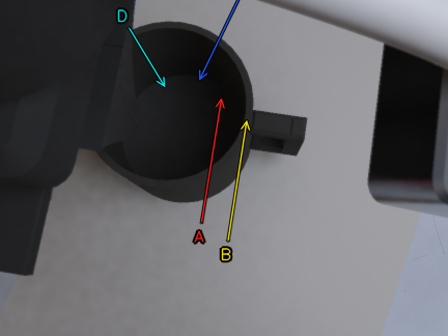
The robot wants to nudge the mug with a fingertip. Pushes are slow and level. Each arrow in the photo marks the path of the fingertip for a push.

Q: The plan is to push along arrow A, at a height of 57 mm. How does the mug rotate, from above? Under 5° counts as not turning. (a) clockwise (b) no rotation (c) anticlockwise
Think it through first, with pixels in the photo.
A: The push goes from [201, 222] to [221, 99].
In the photo, it goes mostly up.
The center of mass is at [189, 125]. Projected to the push's height, it's at [184, 115].
The push's line passes right of the center of mass.
Pushing up, right of the center of mass, turns it counterclockwise.
Answer: c
